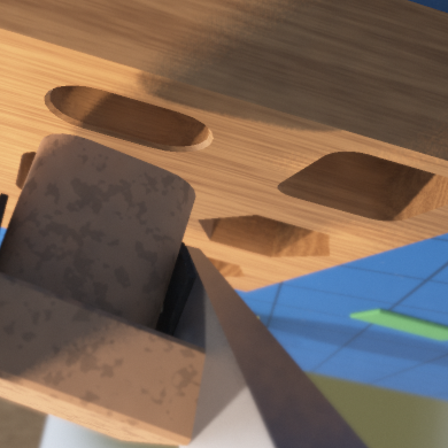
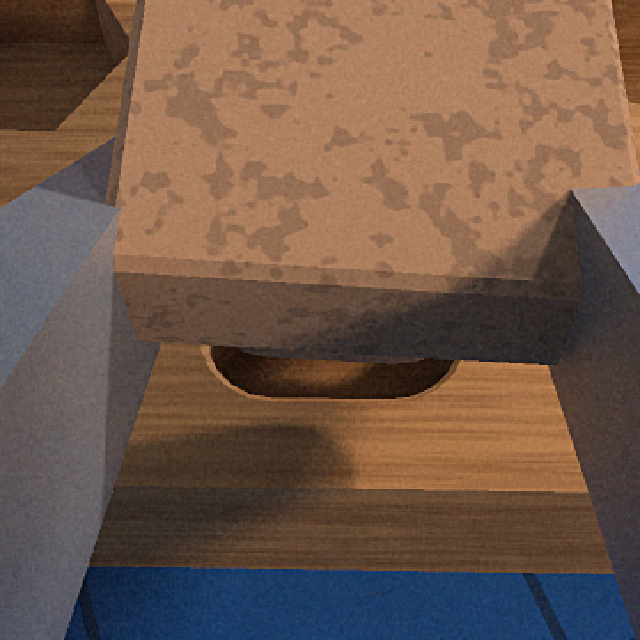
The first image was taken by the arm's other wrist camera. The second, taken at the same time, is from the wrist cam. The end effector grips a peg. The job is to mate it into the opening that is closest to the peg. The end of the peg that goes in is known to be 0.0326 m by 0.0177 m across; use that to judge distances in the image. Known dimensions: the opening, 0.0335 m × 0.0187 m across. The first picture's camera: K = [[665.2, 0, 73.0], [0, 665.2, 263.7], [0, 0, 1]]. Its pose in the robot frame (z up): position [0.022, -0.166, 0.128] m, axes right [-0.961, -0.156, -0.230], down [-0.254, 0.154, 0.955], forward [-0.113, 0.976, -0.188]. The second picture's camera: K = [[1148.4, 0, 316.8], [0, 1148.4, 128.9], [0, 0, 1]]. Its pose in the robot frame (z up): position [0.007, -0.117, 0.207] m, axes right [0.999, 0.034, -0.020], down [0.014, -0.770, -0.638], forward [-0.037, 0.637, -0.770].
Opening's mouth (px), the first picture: (128, 121)
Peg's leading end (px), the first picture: (117, 172)
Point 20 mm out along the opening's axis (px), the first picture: (106, 213)
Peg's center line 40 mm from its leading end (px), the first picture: (50, 363)
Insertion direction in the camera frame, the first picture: [0.23, -0.95, 0.19]
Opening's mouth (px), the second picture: (332, 330)
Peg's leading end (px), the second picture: (331, 293)
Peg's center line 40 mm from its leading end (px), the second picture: (371, 104)
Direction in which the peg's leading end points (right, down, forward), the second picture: [-0.09, 0.57, 0.82]
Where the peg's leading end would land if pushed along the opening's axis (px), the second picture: (332, 340)
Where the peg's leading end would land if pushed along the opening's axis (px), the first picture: (130, 118)
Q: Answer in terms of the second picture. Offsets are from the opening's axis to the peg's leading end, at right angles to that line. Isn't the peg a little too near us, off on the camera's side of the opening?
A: Yes
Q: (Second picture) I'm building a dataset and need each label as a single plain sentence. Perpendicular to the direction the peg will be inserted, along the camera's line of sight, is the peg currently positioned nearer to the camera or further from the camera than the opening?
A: It is positioned nearer to the camera.
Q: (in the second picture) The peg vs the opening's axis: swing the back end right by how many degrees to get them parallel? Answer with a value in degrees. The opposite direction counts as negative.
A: -6
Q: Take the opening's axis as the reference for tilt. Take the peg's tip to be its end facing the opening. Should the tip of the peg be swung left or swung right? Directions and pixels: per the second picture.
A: It should be swung right.
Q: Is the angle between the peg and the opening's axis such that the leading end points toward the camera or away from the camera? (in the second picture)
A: Away
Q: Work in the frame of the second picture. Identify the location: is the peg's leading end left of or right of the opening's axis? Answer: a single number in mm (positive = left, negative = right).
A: 0
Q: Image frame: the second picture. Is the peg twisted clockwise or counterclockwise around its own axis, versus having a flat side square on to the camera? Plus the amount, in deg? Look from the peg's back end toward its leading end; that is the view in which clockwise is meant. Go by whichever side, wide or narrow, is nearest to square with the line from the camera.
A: Counterclockwise, 10°
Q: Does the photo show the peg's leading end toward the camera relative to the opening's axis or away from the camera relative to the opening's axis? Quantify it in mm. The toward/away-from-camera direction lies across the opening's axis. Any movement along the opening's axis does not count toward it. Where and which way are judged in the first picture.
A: Toward, 1 mm
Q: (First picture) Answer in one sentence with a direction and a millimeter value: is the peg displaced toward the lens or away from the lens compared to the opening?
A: It is displaced 1 mm toward the lens.
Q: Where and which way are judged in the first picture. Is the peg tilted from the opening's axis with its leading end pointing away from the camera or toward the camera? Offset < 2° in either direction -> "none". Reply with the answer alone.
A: Away
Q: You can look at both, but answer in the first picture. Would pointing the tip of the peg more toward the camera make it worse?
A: No
